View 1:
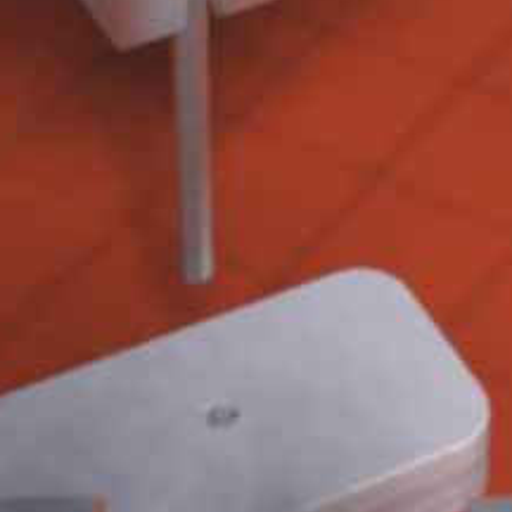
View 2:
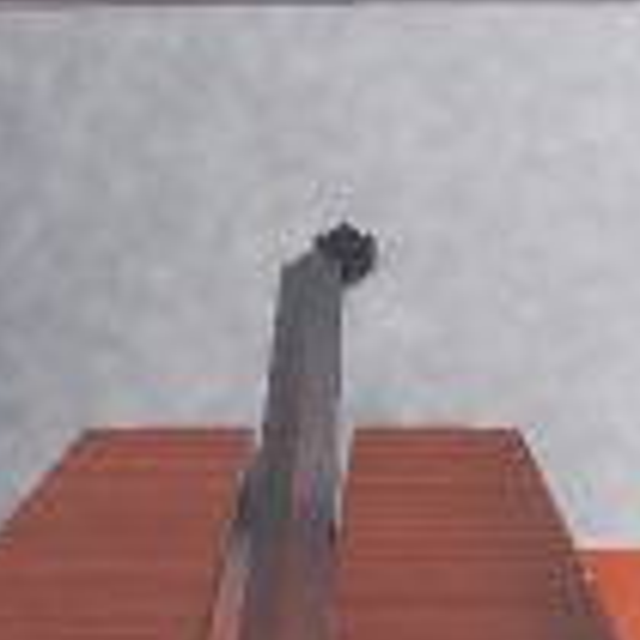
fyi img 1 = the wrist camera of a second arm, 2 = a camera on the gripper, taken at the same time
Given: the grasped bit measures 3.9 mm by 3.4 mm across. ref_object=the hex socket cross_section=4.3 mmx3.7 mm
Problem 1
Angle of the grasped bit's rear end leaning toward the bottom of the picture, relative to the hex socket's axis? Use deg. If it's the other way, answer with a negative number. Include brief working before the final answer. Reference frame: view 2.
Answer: Tip at [312, 283]
50 mm back along its center line: [291, 573]
If it were straight, that would be at [213, 575]
The difference has a component of 0.7 px toward the top of the picture
At about 23.49 px/mm, that's 0.7 / 23.49 = 0.0 mm
Its rear end leans asin(0.0 / 50) = 0° that way
Answer: 0
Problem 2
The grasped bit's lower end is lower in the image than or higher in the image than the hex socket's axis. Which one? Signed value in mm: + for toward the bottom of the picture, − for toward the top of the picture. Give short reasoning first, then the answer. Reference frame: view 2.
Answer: Tip at [312, 283], hex socket at [344, 256]
Gap along the axis ≈ 21.4 mm
Pushed straight in, it lands at [340, 200]
Its miss has a component of 55.6 px toward the top of the picture
Scale that way ≈ 15.64 px/mm
Offset = 55.6 / 15.64 = 3.6 mm
Answer: -3.6
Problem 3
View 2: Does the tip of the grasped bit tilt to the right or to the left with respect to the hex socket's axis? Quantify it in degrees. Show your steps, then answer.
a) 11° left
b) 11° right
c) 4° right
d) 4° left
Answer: Tip at [312, 283]
50 mm back along its center line: [291, 573]
If it were straight, that would be at [213, 575]
The difference has a component of 77.5 px to the right
At about 24.52 px/mm, that's 77.5 / 24.52 = 3.2 mm
Its rear end leans asin(3.2 / 50) = 4° that way, so its tip points to the left
Answer: d
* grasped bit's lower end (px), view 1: [195, 274]
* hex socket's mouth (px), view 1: [221, 413]
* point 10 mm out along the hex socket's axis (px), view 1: [215, 358]
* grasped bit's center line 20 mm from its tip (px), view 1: [192, 146]
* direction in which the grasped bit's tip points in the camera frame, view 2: [-0.10, -0.10, 0.99]
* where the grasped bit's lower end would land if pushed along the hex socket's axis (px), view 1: [208, 395]
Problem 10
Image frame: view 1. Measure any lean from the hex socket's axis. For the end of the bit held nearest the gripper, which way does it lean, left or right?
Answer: right
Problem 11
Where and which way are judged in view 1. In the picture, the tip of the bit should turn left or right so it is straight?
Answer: right
